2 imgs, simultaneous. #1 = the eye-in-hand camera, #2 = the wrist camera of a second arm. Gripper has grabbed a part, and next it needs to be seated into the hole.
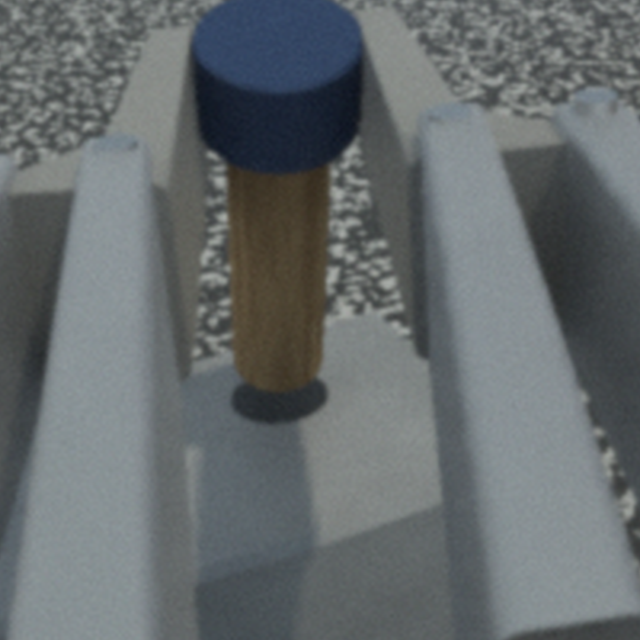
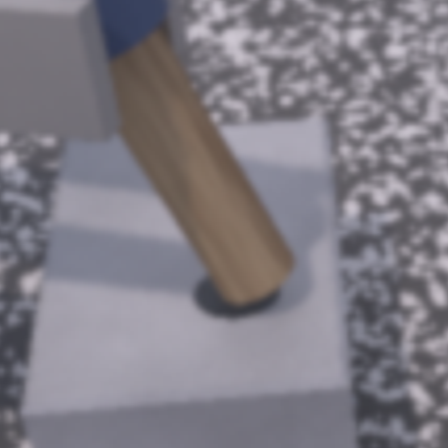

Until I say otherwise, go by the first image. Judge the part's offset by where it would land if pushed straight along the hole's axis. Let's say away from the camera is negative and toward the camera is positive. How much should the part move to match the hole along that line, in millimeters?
+5.0 mm
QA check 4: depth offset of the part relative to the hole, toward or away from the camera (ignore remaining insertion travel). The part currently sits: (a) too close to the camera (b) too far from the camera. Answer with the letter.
b
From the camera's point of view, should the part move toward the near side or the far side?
Toward the near side.
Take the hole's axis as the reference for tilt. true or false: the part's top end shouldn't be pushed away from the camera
false
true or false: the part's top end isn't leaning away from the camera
true
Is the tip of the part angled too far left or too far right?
Too far left
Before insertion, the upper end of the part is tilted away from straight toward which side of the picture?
Right
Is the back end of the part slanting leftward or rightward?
It slants rightward.
